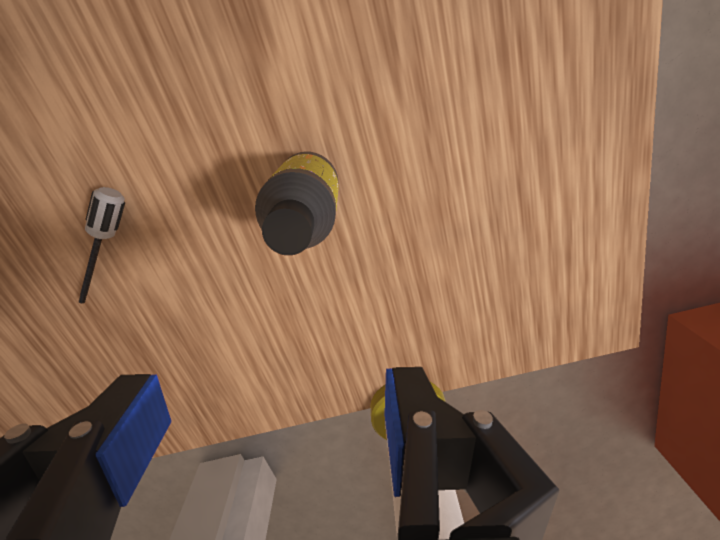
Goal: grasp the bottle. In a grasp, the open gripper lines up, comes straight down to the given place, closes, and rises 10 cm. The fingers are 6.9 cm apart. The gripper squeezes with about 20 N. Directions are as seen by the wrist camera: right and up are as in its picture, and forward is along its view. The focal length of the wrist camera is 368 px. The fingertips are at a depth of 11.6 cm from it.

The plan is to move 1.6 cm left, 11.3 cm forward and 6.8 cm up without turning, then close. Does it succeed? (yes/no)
yes

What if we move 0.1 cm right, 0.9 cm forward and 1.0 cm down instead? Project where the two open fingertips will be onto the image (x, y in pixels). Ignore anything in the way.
(183, 418) and (387, 412)

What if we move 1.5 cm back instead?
(136, 416) and (388, 409)
